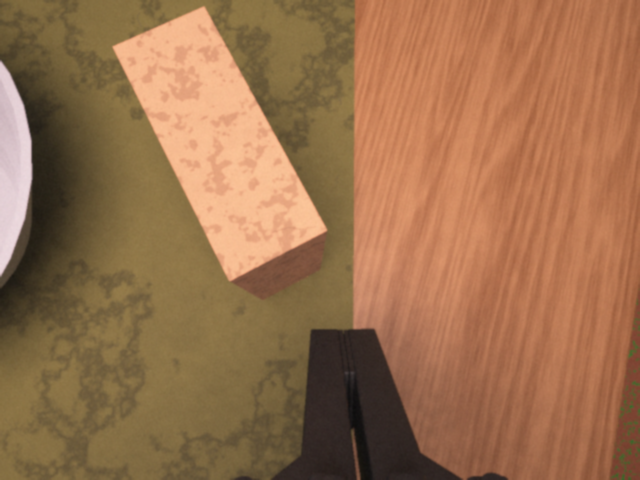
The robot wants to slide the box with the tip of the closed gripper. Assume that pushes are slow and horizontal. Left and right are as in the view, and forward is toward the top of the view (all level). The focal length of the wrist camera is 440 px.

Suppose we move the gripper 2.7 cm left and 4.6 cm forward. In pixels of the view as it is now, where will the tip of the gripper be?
(259, 208)

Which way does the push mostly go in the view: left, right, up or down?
up

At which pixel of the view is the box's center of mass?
(239, 182)

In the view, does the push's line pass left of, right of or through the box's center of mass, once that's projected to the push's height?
Through it

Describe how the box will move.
It slides along with almost no turn.
